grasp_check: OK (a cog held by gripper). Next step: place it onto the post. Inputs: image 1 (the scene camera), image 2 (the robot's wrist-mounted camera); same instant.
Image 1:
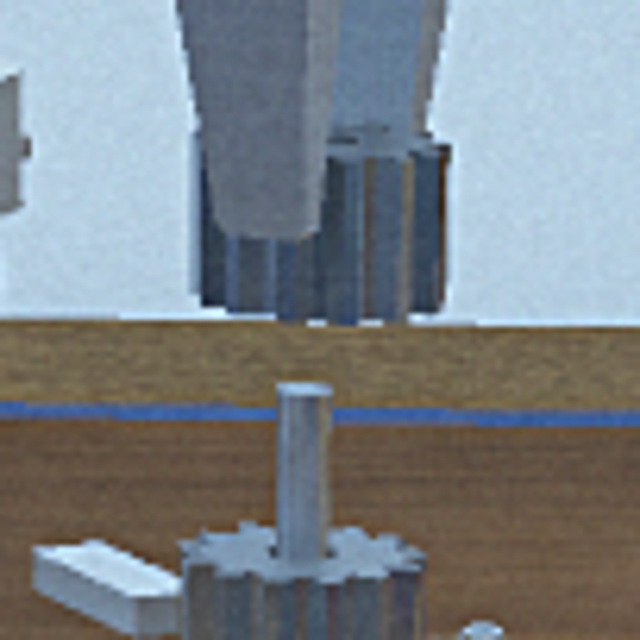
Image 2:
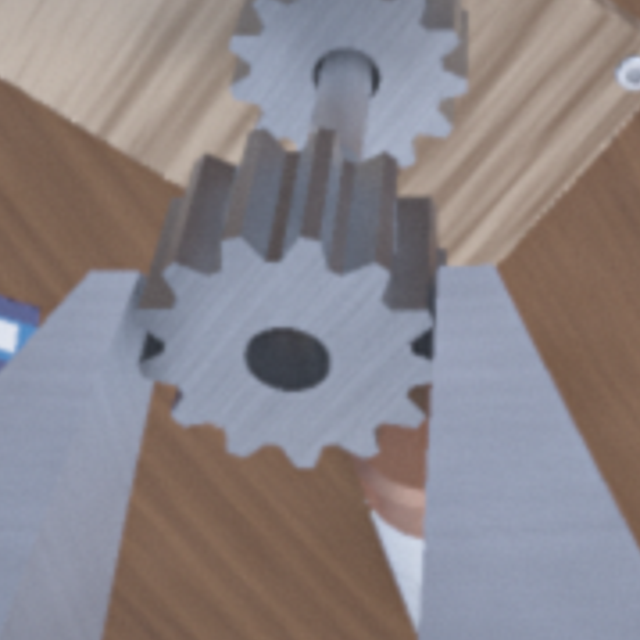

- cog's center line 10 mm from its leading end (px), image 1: (320, 219)
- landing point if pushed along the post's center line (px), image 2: (315, 185)
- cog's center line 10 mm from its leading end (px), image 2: (296, 300)
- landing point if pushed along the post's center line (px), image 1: (318, 394)
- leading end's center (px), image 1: (319, 300)
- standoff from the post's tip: 11.8 mm
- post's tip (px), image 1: (303, 389)
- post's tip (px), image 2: (331, 166)
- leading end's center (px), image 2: (305, 244)
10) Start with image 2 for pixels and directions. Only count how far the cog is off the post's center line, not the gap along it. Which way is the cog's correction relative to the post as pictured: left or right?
Right
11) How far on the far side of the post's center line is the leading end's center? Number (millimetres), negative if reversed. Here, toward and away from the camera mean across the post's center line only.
+3.3
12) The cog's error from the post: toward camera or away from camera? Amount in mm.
Away from camera, 3.3 mm.
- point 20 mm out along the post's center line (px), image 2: (315, 269)
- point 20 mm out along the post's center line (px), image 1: (305, 228)
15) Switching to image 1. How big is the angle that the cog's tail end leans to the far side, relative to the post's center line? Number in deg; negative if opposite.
0
